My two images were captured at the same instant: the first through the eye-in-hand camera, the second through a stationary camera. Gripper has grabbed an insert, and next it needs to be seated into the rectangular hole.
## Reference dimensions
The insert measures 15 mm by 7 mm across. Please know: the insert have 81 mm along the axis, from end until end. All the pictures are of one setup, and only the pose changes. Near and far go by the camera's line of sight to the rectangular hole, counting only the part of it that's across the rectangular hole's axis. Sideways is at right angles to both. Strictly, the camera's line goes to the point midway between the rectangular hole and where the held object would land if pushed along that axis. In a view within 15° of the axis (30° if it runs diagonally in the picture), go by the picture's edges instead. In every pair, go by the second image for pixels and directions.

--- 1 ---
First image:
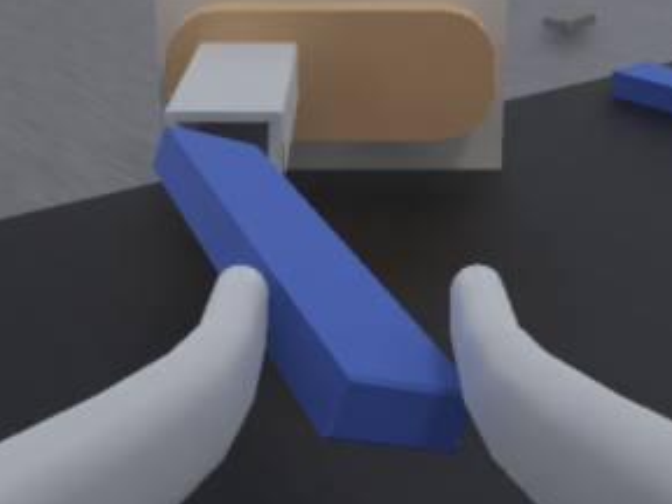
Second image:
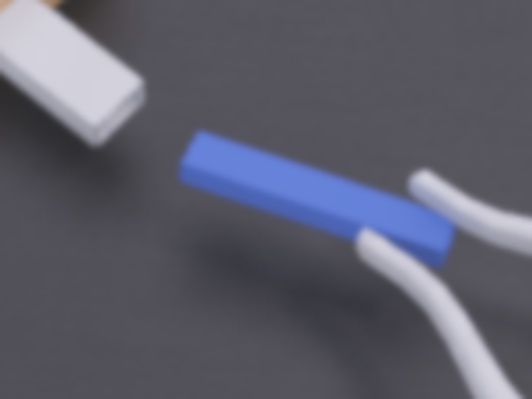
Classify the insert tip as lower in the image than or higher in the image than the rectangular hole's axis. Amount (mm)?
Higher, 3 mm

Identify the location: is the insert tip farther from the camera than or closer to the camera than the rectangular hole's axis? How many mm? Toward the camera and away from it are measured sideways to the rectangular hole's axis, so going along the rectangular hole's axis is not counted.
Closer, 7 mm

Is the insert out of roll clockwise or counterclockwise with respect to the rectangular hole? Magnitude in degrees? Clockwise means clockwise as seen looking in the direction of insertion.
Clockwise, 20°

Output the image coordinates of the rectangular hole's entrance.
(119, 114)

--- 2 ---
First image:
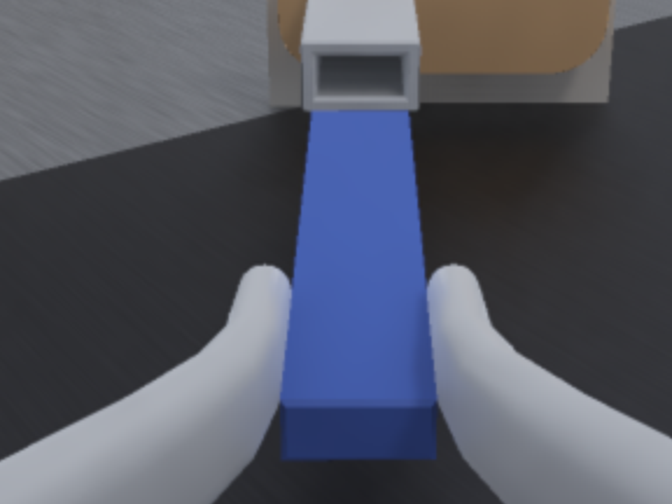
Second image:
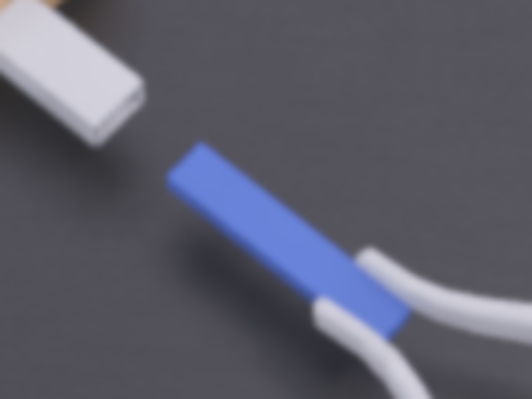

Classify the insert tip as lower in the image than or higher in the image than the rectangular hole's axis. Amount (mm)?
0 mm

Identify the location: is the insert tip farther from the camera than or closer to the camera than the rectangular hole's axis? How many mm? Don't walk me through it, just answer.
0 mm

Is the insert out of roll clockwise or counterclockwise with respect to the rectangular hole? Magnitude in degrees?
0°

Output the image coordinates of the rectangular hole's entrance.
(119, 114)

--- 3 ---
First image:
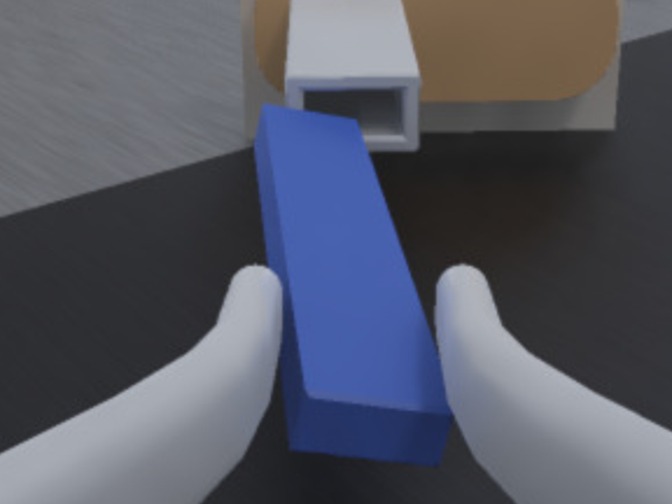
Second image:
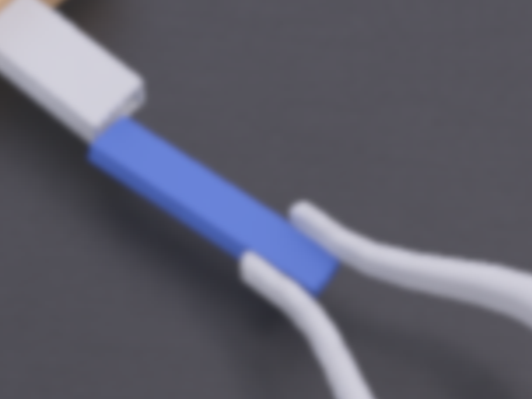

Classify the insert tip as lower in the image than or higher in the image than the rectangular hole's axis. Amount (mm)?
Lower, 8 mm

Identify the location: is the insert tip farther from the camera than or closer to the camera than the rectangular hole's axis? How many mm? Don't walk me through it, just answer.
Closer, 1 mm

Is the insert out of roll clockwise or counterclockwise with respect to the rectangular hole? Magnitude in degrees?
Clockwise, 13°

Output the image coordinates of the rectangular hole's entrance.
(119, 114)

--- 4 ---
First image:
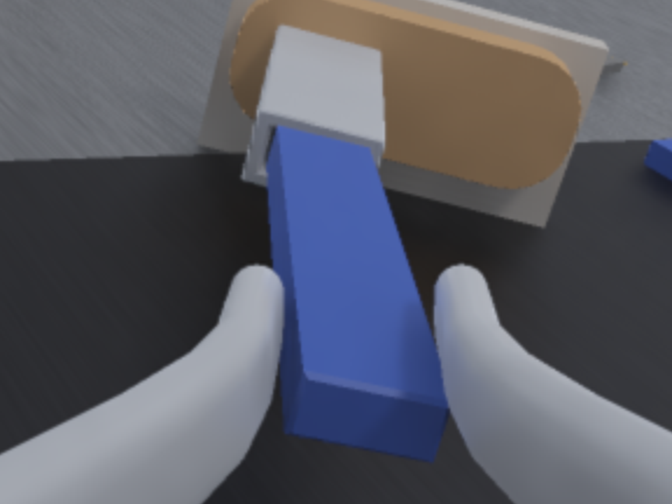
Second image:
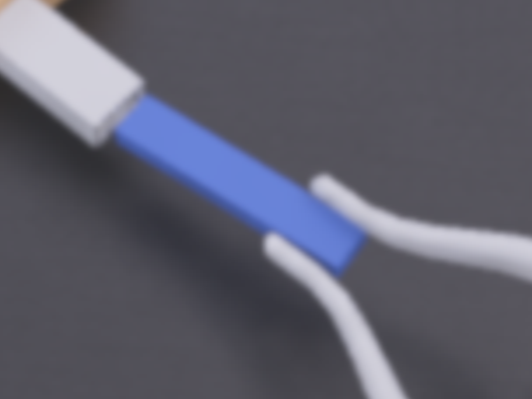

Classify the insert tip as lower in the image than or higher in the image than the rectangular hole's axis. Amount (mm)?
Higher, 1 mm

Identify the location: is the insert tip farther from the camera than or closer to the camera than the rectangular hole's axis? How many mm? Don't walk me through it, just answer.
Closer, 3 mm

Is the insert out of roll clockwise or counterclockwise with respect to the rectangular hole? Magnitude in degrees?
Clockwise, 1°

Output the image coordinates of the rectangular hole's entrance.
(119, 114)
